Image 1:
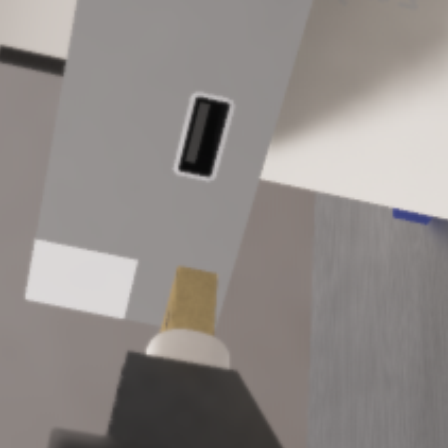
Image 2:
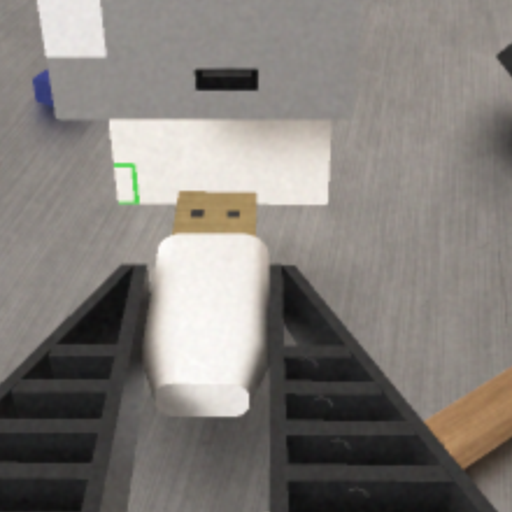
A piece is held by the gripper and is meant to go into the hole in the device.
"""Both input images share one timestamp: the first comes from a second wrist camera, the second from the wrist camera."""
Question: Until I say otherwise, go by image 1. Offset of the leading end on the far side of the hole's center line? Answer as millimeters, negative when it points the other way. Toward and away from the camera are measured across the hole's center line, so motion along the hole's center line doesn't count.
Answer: 0

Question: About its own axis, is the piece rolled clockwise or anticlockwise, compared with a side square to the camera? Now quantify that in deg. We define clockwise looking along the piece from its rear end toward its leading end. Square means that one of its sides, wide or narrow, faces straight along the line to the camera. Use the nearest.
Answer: Clockwise, 7.7°
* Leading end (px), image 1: (186, 310)
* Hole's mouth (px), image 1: (203, 137)
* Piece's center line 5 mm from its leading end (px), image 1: (183, 340)
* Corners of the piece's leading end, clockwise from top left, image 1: (177, 263), (218, 272), (194, 354), (155, 347)
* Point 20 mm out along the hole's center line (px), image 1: (195, 218)
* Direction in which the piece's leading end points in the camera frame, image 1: [0.03, -0.55, 0.84]
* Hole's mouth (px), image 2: (226, 79)
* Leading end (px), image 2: (217, 202)
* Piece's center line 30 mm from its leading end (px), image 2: (205, 353)
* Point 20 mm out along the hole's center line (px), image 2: (222, 136)
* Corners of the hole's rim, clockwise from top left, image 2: (194, 68), (258, 68), (258, 90), (195, 90)
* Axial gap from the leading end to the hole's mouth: 38 mm
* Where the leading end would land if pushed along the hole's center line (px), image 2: (227, 79)
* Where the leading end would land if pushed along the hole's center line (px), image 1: (203, 136)
